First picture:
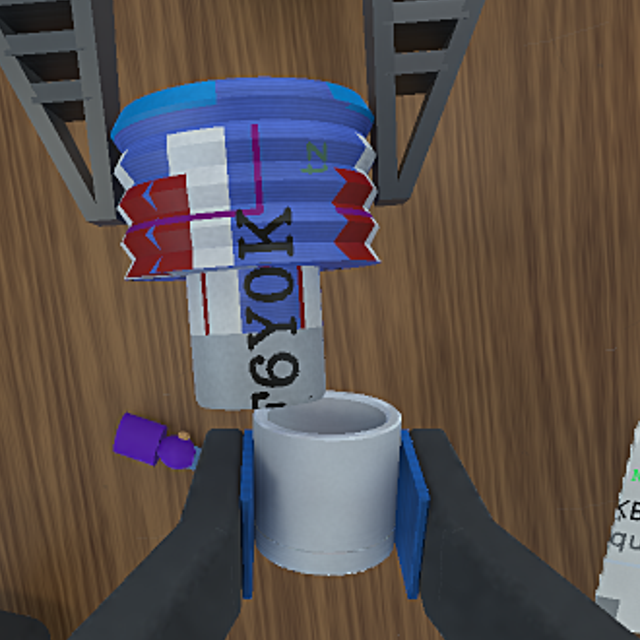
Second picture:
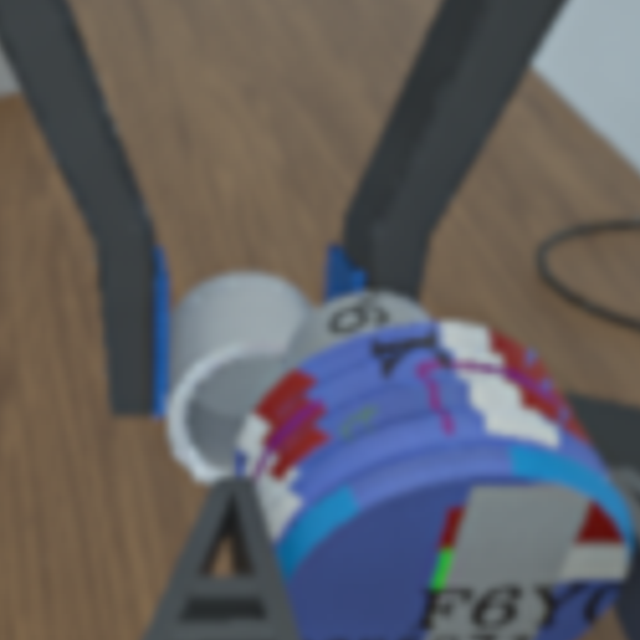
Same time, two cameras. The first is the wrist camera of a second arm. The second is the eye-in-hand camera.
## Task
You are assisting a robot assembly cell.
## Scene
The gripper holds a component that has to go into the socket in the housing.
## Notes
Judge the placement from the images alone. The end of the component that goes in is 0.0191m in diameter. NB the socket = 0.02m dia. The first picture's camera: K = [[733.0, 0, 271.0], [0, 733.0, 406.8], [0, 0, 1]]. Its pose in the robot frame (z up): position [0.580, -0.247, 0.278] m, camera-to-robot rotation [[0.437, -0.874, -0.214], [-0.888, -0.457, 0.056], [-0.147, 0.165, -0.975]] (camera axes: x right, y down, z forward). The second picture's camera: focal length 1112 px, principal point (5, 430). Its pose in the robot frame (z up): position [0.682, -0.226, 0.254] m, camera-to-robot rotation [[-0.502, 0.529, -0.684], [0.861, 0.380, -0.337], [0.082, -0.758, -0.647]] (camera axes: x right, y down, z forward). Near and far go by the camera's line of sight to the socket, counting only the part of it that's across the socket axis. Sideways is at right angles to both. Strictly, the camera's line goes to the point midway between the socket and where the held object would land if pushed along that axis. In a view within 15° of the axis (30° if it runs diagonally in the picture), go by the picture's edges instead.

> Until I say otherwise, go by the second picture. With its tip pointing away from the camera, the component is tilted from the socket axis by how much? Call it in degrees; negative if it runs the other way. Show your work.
Tip at (356, 351)
30 mm back along its center line: (422, 522)
If it were straight, that would be at (411, 482)
The difference has a component of 44.6 px away from the camera
At about 7.61 px/mm, that's 44.6 / 7.61 = 5.9 mm
Its back end leans asin(5.9 / 30) = 11° that way, so its tip points toward the camera
Final answer: -11

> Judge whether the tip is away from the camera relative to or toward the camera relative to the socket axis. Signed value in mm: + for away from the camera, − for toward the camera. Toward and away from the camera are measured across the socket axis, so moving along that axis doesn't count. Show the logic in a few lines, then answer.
The second picture: tip at (356, 351), socket at (257, 422)
The first picture: tip at (261, 400), socket at (326, 412)
Let g be the gap along the axis, d the offset away from the second picture's camera, and s the offset to the right in the second picture
s ≈ 14.9 mm
In the second picture it looks -6.1 mm out along the axis: 0.52 g + 0.85 d - 0.08 s = -6.1
In the first picture it looks 1.5 mm out along the axis: 0.95 g + 0.3 d - 0.13 s = 1.5
Solving: g = 6.7 mm, d = -9.9 mm
Final answer: -9.9

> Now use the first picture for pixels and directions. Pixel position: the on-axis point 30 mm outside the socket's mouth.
(331, 228)

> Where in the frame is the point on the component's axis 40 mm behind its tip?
(242, 115)

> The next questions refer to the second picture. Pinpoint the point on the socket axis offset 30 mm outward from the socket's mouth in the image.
(286, 552)

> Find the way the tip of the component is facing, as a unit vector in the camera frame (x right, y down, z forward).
[0.00, -0.66, 0.75]

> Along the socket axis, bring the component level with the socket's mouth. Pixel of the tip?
(347, 328)

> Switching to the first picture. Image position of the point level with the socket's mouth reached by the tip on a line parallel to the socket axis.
(261, 443)
